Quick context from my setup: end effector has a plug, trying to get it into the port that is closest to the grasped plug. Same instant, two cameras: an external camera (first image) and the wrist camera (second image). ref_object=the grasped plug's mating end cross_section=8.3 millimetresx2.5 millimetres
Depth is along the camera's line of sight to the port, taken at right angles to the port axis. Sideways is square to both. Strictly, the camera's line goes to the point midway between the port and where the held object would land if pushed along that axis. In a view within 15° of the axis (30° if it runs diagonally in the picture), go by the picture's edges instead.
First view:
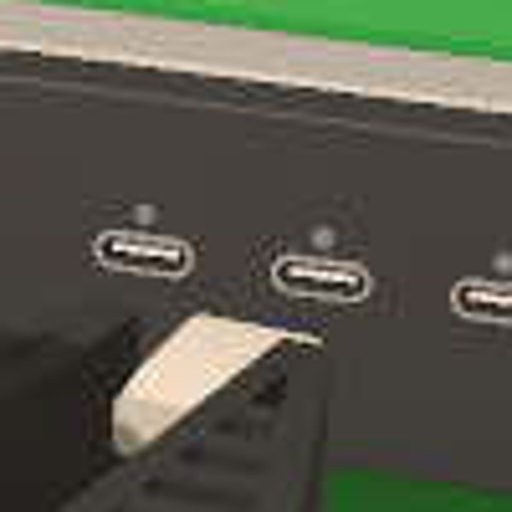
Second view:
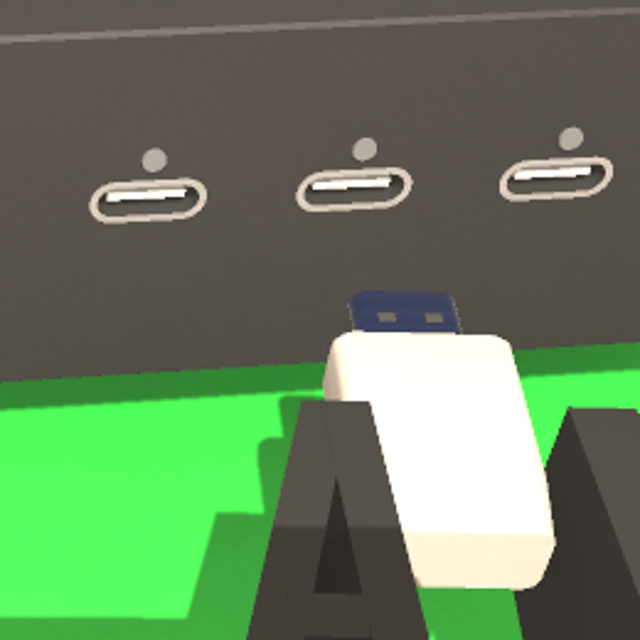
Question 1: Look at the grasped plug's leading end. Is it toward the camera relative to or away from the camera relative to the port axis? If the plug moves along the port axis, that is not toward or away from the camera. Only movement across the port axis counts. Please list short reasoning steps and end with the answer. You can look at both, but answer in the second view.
The second view: tip at (400, 301), port at (354, 189)
The first view: tip at (282, 328), port at (321, 278)
Let g be the gap along the axis, d the offset away from the second view's camera, and s the offset to the right in the second view
s ≈ 0.0 mm
In the second view it looks 9.6 mm out along the axis: 0.66 g + 0.75 d = 9.6
In the first view it looks -0.9 mm across the axis (right is positive): 0.78 d + 0.63 s = -0.9
Solving: g = 15.9 mm, d = -1.2 mm
Answer: toward
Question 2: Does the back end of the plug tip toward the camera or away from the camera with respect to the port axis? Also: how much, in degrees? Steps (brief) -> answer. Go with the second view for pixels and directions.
If it were straight, the plug would be seen about 45° from end-on
It's seen about 42° from end-on
Its back end leans 45 - 42 = 3° toward the camera, so its tip points away from the camera
Answer: toward, 3°
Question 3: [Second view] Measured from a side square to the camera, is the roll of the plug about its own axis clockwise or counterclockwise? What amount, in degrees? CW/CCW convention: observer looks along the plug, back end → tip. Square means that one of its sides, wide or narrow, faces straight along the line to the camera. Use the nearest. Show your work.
Across its tip, its midline runs from (349, 300) to (452, 303)
Square to the camera, that would run from (349, 314) to (453, 288)
So it's rolled about 21° clockwise
Answer: clockwise, 21°
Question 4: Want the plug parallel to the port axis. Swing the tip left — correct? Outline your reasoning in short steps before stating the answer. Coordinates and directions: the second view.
Tip at (400, 301)
20 mm back along its center line: (441, 484)
If it were straight, that would be at (477, 483)
The difference has a component of 33.3 px left
At about 14.42 px/mm, that's 33.3 / 14.42 = 2.3 mm
Its back end leans asin(2.3 / 20) = 7° that way, so its tip points right
Answer: yes
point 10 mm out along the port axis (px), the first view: (300, 316)
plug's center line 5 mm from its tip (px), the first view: (264, 347)
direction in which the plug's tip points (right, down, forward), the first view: [0.35, -0.43, 0.83]
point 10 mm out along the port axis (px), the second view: (385, 265)
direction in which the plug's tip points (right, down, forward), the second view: [0.02, -0.76, 0.66]
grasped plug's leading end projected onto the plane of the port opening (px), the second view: (350, 180)
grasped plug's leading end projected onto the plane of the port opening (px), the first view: (316, 268)
